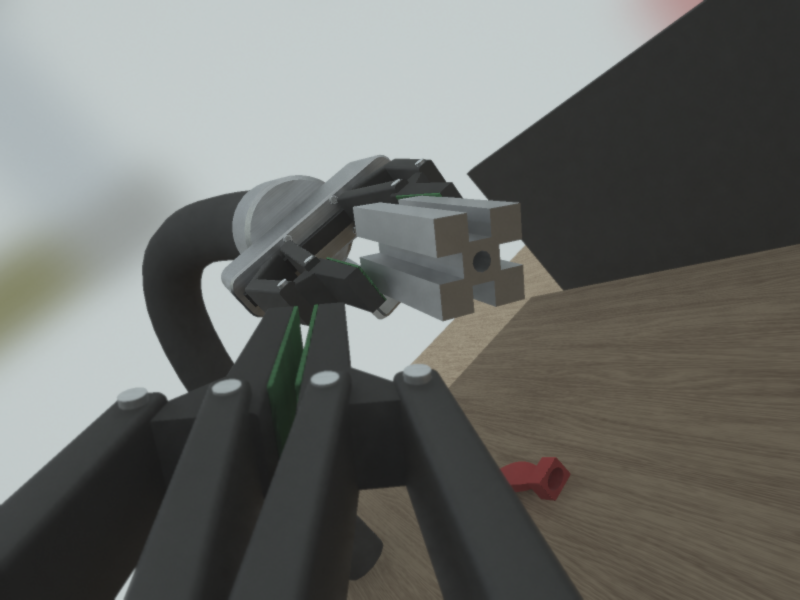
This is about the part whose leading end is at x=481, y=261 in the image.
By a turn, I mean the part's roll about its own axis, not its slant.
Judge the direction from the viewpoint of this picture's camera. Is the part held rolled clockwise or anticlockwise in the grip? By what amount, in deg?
Clockwise, 30 deg
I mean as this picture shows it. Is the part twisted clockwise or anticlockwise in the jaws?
Clockwise
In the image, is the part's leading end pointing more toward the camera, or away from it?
Toward
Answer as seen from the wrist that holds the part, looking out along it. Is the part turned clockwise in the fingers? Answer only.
No
